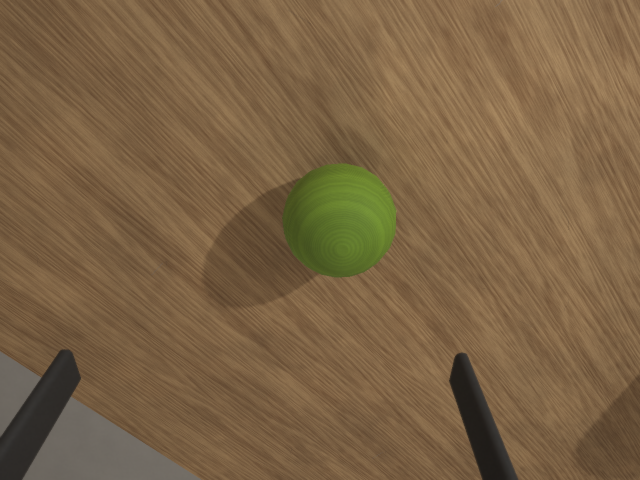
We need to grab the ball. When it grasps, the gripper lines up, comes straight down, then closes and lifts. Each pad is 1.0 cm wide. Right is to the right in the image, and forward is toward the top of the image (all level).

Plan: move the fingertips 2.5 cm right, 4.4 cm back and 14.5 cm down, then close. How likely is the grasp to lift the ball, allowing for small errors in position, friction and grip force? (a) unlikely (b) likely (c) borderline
b
